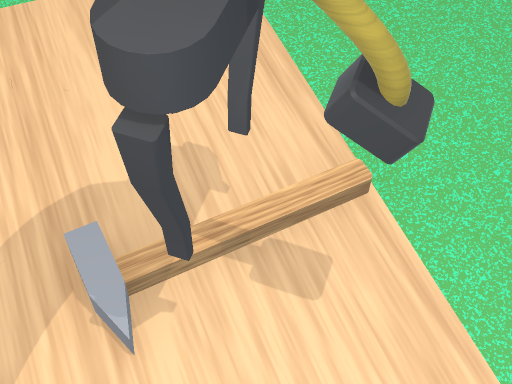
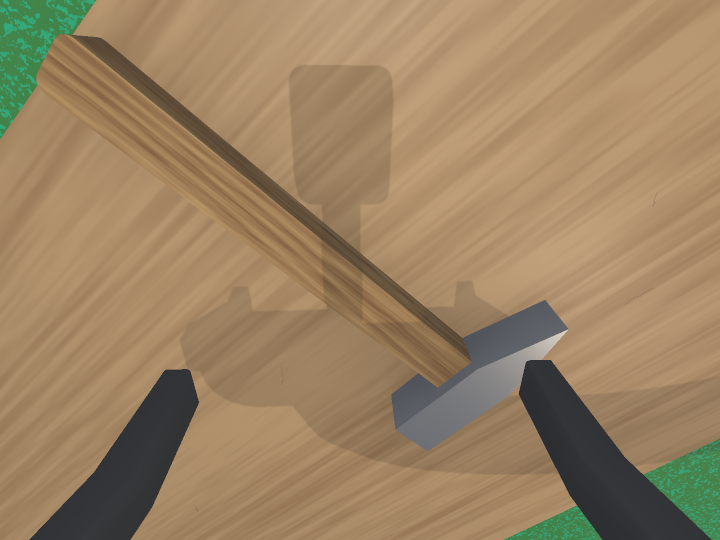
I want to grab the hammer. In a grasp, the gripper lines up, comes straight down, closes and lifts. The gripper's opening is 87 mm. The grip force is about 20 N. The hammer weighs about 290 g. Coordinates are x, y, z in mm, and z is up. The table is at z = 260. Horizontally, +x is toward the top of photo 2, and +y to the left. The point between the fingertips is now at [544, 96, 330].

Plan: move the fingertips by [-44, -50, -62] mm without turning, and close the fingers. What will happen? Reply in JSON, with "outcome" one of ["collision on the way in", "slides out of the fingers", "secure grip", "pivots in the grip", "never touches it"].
{"outcome": "secure grip"}

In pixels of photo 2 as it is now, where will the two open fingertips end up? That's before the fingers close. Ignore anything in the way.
[371, 359] and [561, 354]
